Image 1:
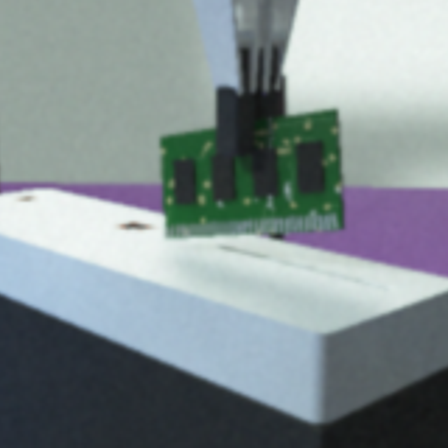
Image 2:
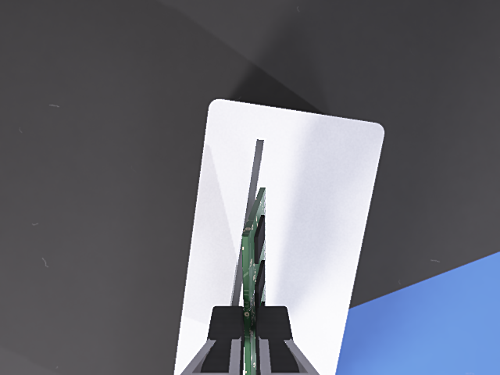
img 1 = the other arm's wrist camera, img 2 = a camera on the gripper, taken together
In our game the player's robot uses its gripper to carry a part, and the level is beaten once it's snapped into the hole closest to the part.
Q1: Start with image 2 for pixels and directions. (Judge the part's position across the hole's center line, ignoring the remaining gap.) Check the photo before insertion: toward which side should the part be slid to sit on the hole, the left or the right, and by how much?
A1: The left, 5 mm
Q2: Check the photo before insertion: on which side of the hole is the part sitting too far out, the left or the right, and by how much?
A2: The right, 5 mm
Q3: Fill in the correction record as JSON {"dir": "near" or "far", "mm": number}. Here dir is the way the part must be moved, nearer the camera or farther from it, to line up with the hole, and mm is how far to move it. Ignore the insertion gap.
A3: {"dir": "near", "mm": 13}
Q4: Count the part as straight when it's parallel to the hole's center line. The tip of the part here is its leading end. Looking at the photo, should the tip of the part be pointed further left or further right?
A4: It should be pointed further left.
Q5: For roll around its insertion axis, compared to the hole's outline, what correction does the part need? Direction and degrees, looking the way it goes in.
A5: Clockwise 8.5°
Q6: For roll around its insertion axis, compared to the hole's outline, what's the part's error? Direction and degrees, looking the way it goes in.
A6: Counterclockwise 8.5°
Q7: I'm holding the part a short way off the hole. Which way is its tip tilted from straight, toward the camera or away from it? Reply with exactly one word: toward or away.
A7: toward
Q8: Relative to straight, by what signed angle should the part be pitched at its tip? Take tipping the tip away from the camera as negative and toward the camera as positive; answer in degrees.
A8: -10.3°
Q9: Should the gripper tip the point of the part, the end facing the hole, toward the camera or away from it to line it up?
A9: Away from it
